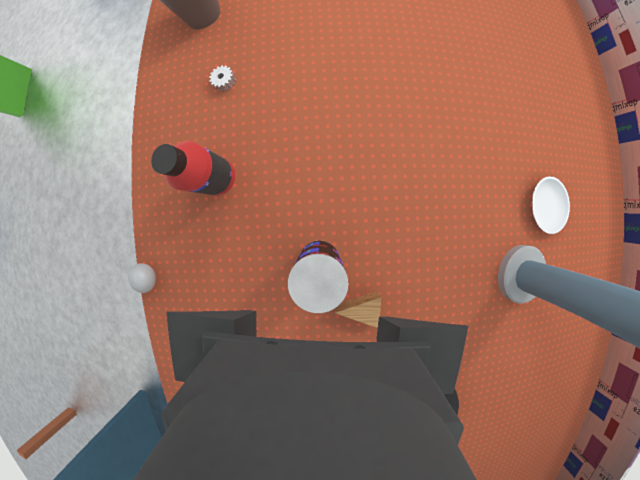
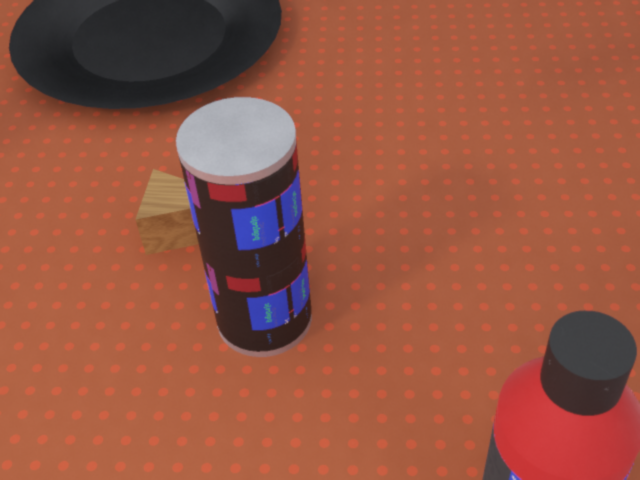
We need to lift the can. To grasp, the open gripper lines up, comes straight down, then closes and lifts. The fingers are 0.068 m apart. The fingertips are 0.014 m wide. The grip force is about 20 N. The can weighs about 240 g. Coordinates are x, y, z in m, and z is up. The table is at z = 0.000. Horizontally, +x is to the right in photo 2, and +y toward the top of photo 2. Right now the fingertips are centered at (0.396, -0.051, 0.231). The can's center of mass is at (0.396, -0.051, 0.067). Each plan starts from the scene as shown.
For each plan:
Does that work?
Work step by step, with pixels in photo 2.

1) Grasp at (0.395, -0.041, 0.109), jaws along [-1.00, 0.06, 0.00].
Open fingertips: (168, 160) and (311, 160)
Their height above the table: 0.109 m
Way in: clear.
The fingers overlap it by 0.025 m from their tips.
Width at the pads: 0.052 m
Once gripped, the pads press on it head-on.
Weight: about 240 g
Center of mass: (251, 236), 0.011 m horizontally from the middle of where it's gripped
The pads can hold that.
Answer: Yes

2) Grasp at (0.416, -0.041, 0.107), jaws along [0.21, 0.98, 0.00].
Open fingertips: (267, 213) and (301, 117)
Their height above the table: 0.107 m
Way in: a finger hits the can at (263, 169).
Answer: No

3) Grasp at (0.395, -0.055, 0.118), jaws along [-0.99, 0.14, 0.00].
Open fingertips: (164, 162) and (310, 171)
Their height above the table: 0.118 m
Way in: clear.
The fingers overlap it by 0.016 m from their tips.
Width at the pads: 0.052 m
Once gripped, the pads press on it head-on.
Weight: about 240 g
Center of mass: (251, 236), 0.004 m horizontally from the middle of where it's gripped
The pads can hold that.
Answer: Yes

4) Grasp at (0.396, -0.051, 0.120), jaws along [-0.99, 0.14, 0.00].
Open fingertips: (165, 152) and (311, 161)
Their height above the table: 0.120 m
Way in: clear.
The fingers overlap it by 0.014 m from their tips.
Width at the pads: 0.052 m
Once gripped, the pads press on it head-on.
Weight: about 240 g
Center of mass: (251, 236), 0.001 m horizontally from the middle of where it's gripped
The pads can hold that.
Answer: Yes

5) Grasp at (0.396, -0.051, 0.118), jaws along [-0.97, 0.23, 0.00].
Open fingertips: (170, 151) and (311, 169)
Their height above the table: 0.118 m
Way in: clear.
The fingers overlap it by 0.016 m from their tips.
Width at the pads: 0.052 m
Once gripped, the pads press on it head-on.
Weight: about 240 g
Center of mass: (251, 236), 0.000 m horizontally from the middle of where it's gripped
The pads can hold that.
Answer: Yes
